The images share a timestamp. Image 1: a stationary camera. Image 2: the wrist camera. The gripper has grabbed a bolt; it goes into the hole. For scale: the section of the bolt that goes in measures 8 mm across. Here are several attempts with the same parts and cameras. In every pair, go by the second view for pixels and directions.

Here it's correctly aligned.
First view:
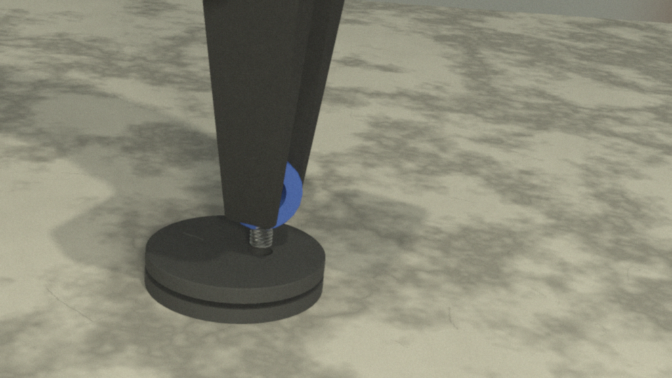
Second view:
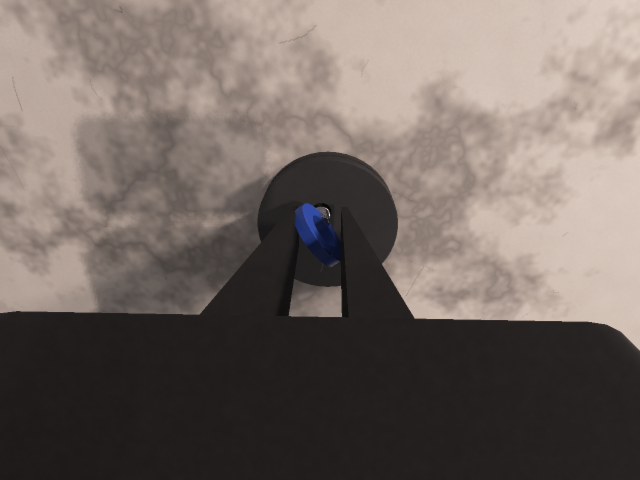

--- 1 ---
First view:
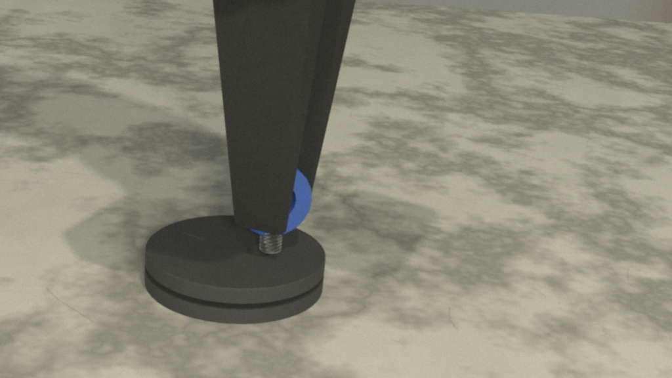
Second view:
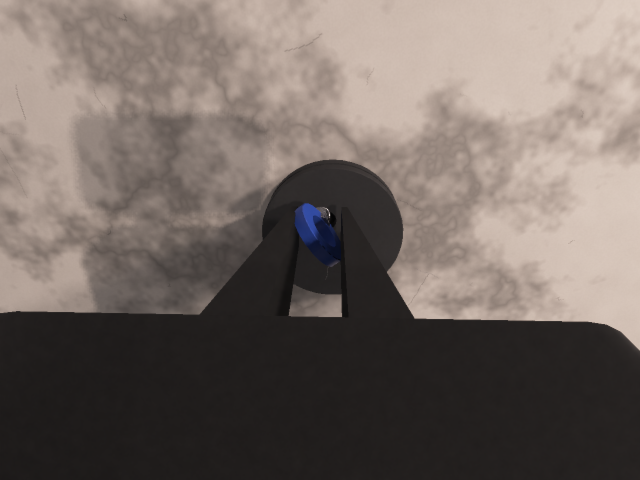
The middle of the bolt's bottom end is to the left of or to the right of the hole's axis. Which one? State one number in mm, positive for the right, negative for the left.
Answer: -2.3

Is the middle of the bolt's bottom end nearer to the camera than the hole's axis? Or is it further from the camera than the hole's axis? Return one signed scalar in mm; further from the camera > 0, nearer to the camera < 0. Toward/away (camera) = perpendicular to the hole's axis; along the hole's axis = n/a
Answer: -2.7

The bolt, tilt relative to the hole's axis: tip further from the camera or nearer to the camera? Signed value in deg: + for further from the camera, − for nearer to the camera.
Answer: 0
